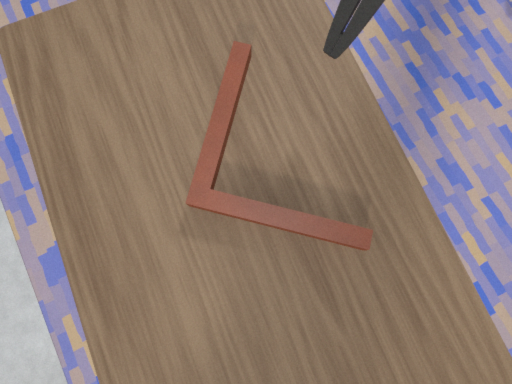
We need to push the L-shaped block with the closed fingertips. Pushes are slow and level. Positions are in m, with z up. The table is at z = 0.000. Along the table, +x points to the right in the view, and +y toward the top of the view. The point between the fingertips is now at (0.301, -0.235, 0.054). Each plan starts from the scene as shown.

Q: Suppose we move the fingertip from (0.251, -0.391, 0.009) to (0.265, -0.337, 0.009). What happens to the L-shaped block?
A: It slides, and turns counterclockwise by about 15° (seen from above).

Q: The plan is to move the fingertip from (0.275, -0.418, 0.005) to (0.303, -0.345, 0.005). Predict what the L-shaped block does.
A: It slides, and turns counterclockwise by about 25° (seen from above).

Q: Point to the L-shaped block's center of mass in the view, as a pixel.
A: (251, 167)
